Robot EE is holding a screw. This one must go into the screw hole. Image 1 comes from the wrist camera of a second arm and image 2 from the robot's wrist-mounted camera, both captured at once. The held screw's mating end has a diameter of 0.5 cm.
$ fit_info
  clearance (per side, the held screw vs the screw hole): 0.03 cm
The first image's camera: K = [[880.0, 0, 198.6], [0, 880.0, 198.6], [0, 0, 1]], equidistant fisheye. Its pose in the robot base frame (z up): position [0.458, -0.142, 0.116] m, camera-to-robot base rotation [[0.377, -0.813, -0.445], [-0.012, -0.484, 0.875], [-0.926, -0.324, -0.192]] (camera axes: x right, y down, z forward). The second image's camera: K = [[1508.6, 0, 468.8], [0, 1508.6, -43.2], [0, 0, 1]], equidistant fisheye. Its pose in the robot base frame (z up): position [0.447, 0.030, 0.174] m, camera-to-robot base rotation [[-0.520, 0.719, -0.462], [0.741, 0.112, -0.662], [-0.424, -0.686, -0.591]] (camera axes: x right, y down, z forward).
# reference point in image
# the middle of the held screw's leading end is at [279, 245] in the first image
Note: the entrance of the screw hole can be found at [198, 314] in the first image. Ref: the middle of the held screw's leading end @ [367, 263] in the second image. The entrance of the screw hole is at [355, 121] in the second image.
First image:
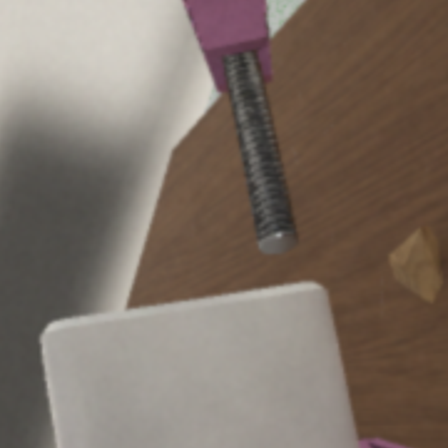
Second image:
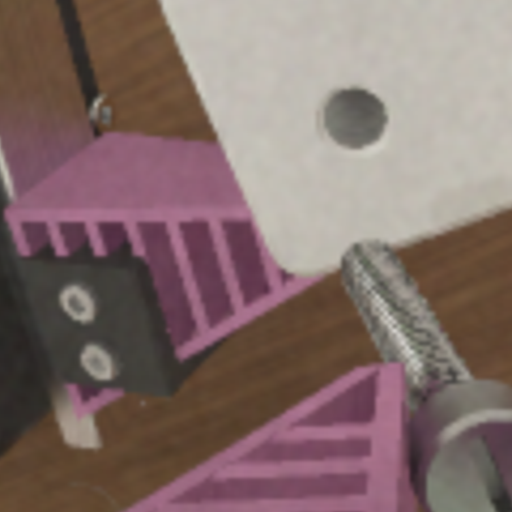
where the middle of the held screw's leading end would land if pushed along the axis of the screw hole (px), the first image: [289, 296]
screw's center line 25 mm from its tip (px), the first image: [244, 75]
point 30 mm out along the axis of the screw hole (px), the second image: [337, 260]
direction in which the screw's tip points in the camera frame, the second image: [-0.27, -0.19, 0.94]
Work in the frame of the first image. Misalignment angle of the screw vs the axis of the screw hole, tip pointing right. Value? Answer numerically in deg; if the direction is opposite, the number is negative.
-1
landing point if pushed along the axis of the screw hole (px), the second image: [369, 236]
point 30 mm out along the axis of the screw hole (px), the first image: [155, 77]
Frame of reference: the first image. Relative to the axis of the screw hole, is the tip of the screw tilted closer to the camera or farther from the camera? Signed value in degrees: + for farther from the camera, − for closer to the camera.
-14
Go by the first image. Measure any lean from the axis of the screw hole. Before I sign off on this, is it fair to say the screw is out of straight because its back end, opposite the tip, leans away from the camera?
Yes
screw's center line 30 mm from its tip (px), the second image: [464, 432]
